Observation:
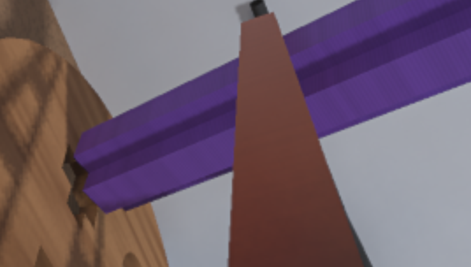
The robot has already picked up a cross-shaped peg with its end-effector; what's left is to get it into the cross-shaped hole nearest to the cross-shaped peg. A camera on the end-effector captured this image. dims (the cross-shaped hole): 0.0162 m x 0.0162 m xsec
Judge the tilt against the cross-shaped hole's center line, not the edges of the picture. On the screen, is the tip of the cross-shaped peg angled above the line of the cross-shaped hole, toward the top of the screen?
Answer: No
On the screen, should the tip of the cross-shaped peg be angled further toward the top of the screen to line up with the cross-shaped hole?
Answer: Yes
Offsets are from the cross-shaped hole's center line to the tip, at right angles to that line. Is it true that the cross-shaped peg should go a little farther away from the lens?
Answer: No
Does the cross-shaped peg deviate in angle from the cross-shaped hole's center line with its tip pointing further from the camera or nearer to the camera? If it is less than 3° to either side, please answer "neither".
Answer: further
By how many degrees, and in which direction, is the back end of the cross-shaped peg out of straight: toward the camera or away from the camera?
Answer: 16°, toward the camera
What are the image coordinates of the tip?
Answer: [99, 174]
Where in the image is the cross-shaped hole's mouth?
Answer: [81, 187]
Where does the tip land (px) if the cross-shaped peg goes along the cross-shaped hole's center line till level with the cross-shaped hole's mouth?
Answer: [83, 177]
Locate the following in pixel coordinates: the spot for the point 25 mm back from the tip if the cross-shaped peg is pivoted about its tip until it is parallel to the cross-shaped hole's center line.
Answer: [229, 149]
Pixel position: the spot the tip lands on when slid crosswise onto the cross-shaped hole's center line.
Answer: [97, 183]
